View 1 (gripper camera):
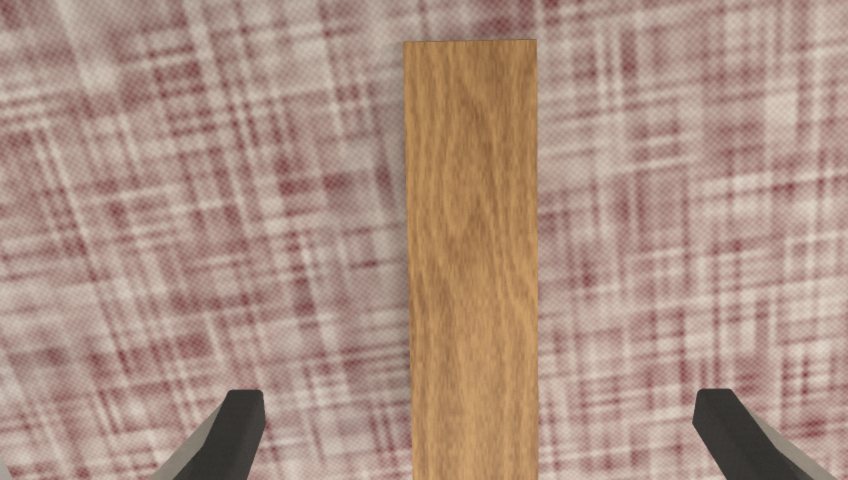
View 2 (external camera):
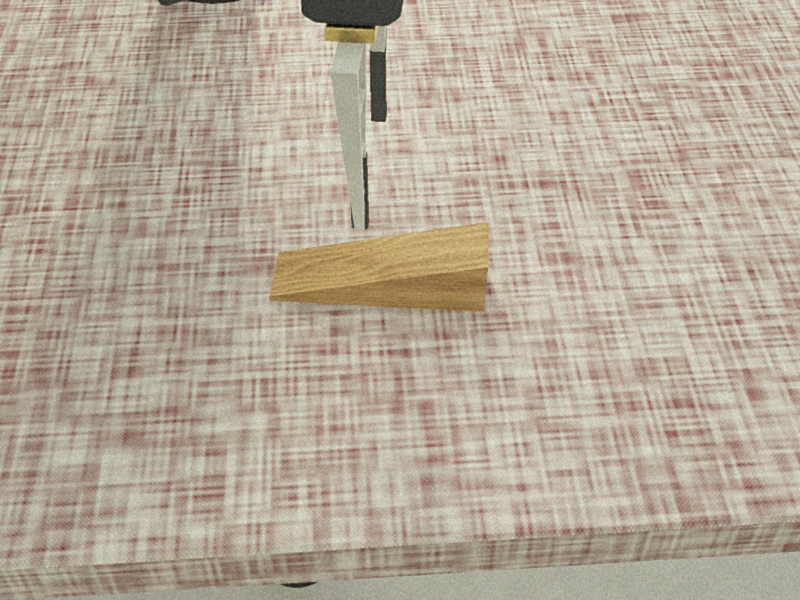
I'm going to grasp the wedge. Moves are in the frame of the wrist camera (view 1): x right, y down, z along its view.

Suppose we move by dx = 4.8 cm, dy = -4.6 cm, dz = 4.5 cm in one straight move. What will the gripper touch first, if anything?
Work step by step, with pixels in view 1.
Path of the gripper's tip: (479, 406) to (670, 158)
Height above the table: 7.9 cm to 2.1 cm
Nothing is in the way.
Answer: Nothing

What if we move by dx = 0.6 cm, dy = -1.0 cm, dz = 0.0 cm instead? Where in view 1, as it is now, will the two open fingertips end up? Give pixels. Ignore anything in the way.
(301, 347) and (730, 346)

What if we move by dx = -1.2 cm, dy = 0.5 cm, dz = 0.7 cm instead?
(205, 428) and (609, 427)

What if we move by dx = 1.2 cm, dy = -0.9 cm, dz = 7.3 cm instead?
(370, 310) and (631, 309)

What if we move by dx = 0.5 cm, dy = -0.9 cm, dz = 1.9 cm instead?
(313, 338) and (679, 338)

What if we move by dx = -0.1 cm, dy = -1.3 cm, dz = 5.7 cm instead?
(315, 300) and (600, 300)

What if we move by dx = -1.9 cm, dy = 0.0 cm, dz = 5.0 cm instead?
(233, 355) and (530, 355)
